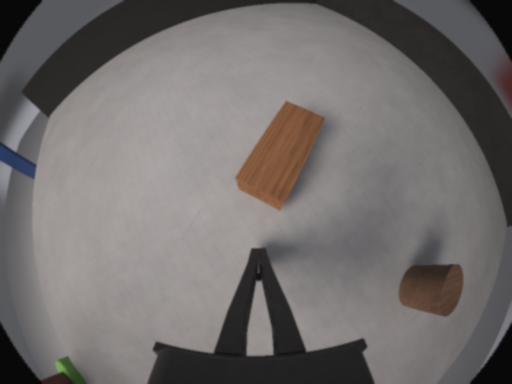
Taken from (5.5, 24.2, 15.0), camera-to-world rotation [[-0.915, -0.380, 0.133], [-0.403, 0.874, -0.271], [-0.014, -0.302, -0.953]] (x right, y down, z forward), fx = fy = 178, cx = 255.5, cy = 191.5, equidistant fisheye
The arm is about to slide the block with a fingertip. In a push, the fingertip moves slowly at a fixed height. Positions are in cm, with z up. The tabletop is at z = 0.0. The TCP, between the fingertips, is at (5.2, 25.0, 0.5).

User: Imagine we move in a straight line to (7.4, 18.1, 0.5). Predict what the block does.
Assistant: It slides, and turns clockwise by about 10° (seen from above).

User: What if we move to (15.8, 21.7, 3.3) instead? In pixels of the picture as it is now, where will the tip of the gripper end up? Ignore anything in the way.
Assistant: (157, 161)

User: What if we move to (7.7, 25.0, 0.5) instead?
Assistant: (229, 244)

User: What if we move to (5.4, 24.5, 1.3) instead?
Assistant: (258, 251)
